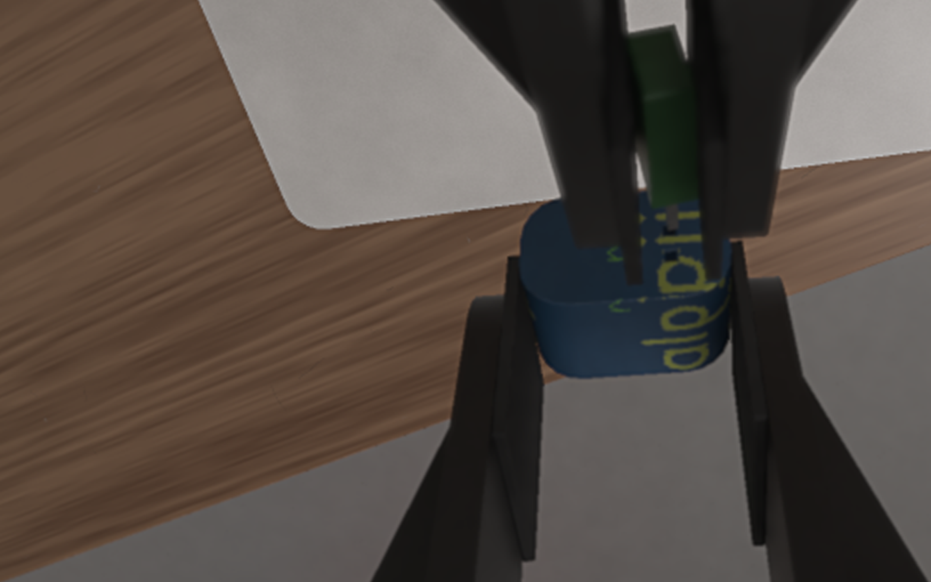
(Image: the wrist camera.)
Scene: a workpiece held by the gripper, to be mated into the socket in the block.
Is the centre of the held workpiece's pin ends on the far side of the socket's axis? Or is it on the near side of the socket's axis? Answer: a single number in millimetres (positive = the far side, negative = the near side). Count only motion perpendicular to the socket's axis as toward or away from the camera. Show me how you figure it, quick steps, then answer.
Tip at (668, 210), socket at (670, 242)
Gap along the axis ≈ 10.7 mm
Pushed straight in, it lands at (671, 271)
Its miss has a component of 29.2 px to the near side
Scale that way ≈ 7.62 px/mm
Offset = 29.2 / 7.62 = 3.8 mm
=> -3.8
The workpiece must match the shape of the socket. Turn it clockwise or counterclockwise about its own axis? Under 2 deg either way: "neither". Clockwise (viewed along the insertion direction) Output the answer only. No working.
Clockwise
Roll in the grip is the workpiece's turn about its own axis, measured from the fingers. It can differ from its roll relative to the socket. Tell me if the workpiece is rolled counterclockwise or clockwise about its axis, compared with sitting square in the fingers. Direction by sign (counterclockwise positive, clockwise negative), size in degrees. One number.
10
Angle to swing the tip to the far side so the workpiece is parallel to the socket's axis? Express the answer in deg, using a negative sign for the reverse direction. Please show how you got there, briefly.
Tip at (668, 210)
20 mm back along its center line: (660, 76)
If it were straight, that would be at (659, 70)
The difference has a component of 5.5 px to the near side
At about 8.28 px/mm, that's 5.5 / 8.28 = 0.7 mm
Its tail end leans asin(0.7 / 20) = 2° that way, so its tip points to the far side
=> -2
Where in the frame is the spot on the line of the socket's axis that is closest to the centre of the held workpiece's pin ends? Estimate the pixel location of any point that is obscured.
(666, 181)
